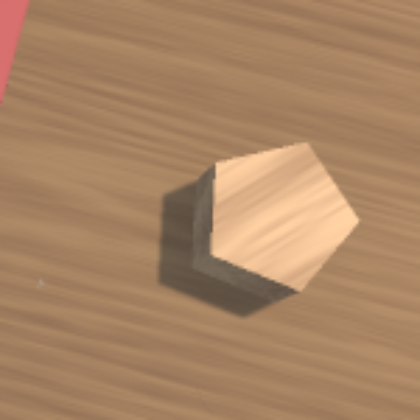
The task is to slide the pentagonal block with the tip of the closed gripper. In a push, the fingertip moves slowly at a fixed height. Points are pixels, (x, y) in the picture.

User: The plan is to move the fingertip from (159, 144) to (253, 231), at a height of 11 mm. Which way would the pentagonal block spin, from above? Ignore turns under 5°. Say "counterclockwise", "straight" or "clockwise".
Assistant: counterclockwise
